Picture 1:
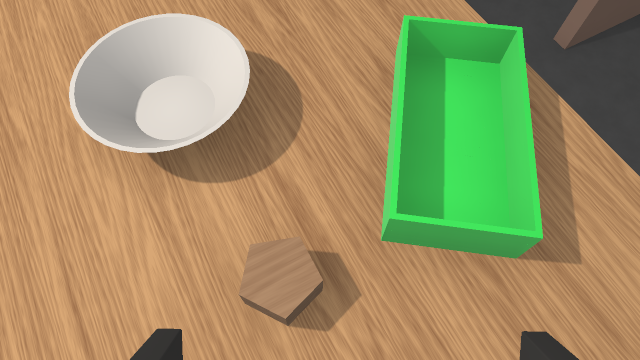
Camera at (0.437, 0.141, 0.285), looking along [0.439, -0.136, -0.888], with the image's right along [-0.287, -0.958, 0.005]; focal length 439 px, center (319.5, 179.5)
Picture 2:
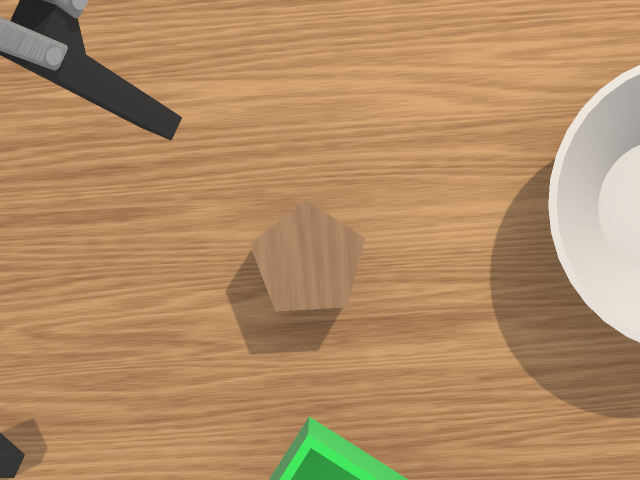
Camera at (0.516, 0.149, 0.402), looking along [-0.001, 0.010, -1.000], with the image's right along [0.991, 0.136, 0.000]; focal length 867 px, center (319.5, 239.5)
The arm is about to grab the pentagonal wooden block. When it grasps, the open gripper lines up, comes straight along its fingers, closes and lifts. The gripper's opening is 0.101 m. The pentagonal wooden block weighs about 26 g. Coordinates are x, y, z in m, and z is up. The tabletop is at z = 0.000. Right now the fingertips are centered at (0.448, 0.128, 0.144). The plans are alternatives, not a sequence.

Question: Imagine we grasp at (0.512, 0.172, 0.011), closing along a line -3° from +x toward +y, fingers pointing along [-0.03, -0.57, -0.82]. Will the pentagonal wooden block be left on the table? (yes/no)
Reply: yes

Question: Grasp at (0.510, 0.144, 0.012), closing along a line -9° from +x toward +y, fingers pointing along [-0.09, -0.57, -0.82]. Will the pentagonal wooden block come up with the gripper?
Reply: Yes

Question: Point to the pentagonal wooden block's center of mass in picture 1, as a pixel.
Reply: (281, 279)
